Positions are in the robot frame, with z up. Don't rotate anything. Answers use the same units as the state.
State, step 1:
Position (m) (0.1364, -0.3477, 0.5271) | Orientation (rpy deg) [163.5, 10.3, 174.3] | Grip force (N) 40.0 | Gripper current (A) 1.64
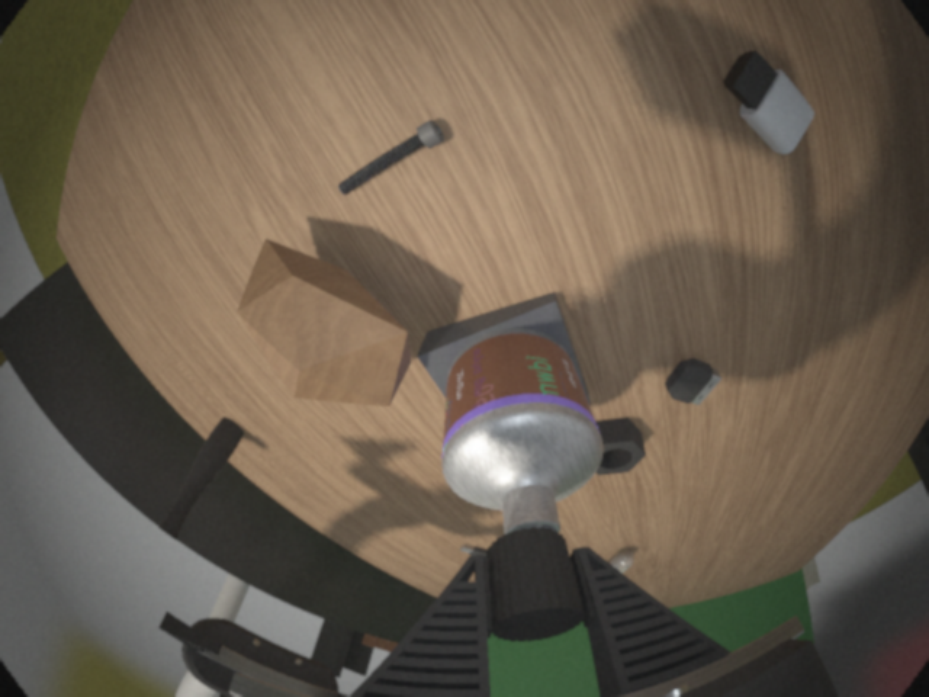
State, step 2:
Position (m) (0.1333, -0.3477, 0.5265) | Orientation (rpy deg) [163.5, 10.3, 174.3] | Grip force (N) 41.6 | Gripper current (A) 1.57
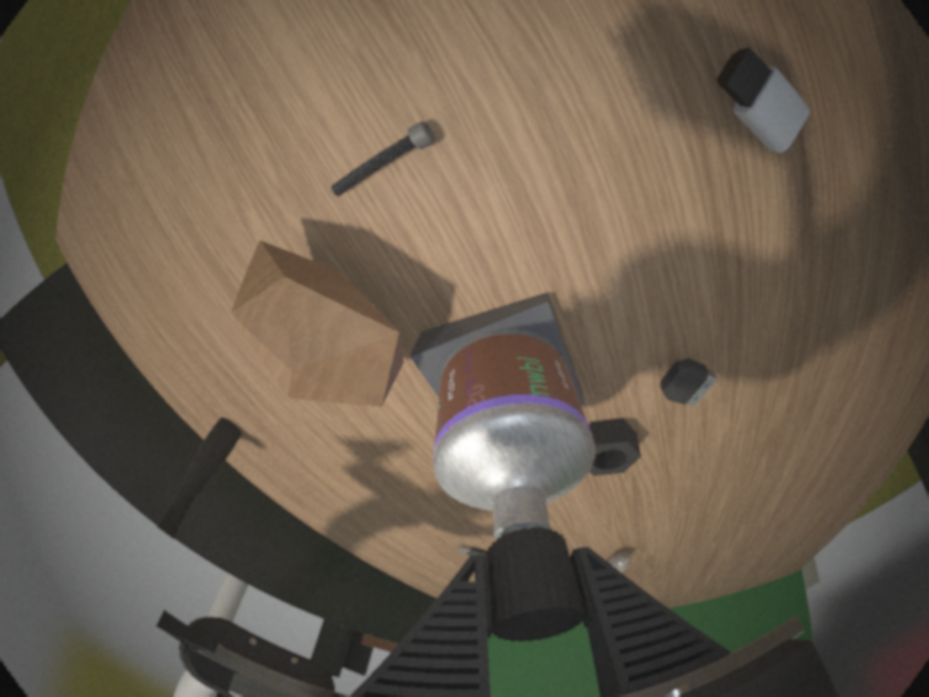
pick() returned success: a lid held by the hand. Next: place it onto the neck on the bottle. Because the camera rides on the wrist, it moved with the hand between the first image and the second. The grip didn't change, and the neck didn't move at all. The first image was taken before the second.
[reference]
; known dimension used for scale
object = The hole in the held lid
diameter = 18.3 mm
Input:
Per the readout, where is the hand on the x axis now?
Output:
0.1333
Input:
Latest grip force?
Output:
41.6 N
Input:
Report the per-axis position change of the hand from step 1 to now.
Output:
(-0.0031, 0.0000, -0.0006)
